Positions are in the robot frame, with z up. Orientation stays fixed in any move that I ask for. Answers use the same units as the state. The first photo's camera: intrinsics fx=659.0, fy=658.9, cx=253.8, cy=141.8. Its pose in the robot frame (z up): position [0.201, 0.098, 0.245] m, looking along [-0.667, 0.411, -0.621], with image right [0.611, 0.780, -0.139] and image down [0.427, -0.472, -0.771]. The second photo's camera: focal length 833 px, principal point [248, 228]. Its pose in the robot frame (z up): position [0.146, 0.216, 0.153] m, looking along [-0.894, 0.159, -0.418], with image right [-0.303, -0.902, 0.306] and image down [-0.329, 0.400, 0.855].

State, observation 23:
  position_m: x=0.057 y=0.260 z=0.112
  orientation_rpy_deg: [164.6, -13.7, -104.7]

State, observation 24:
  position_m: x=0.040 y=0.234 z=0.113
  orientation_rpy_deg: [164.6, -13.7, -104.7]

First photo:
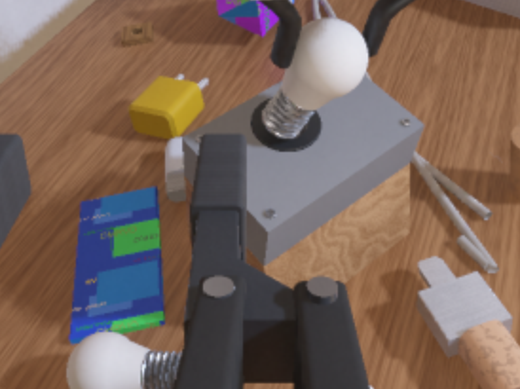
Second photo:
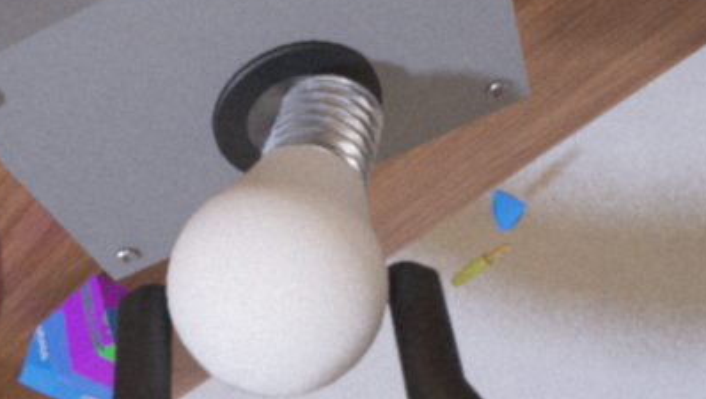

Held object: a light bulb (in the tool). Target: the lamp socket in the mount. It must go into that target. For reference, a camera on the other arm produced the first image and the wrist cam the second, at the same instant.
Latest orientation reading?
[164.6, -13.7, -104.7]

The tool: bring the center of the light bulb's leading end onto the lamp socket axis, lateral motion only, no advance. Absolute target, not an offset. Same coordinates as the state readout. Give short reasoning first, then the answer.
Now at x=0.040 y=0.234 z=0.113
Move by x=-0.001 y=0.005 z=0.000
x: 0.040 - 0.001 = 0.039
y: 0.234 + 0.005 = 0.239
z: 0.113 + 0.000 = 0.113
Answer: x=0.039 y=0.239 z=0.113

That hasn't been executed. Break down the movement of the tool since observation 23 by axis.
x=-0.017 y=-0.026 z=0.001
